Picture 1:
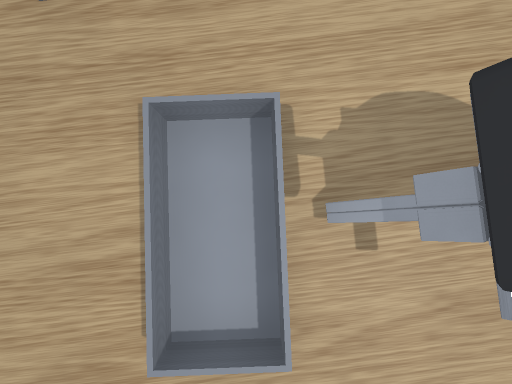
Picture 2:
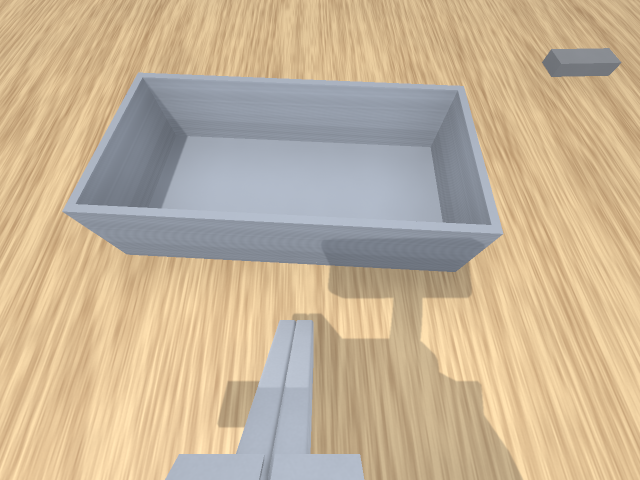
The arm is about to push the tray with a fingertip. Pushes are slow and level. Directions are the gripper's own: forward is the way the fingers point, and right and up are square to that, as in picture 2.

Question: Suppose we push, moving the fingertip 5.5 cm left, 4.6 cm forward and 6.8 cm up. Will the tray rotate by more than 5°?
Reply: Yes
